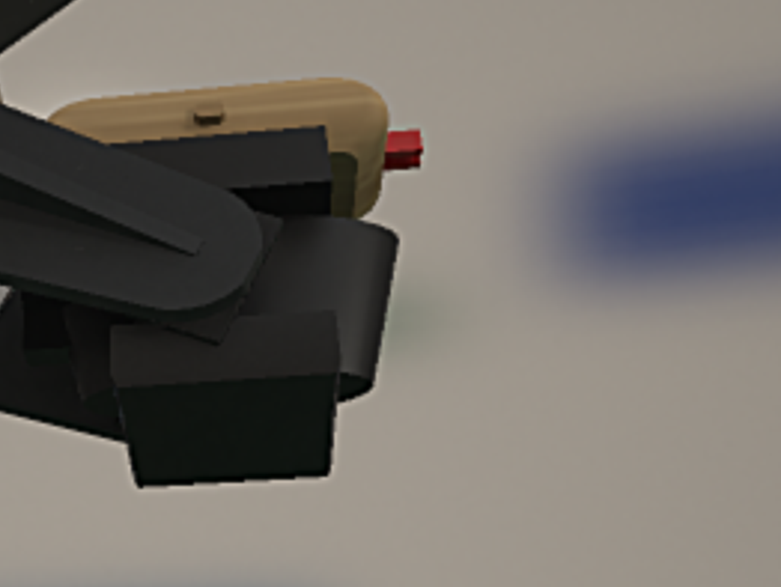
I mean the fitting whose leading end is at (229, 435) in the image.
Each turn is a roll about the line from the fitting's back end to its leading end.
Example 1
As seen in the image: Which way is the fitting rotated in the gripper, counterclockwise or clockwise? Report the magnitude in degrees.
0 degrees
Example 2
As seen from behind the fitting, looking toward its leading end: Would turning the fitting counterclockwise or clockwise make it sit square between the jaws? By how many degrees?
0 degrees
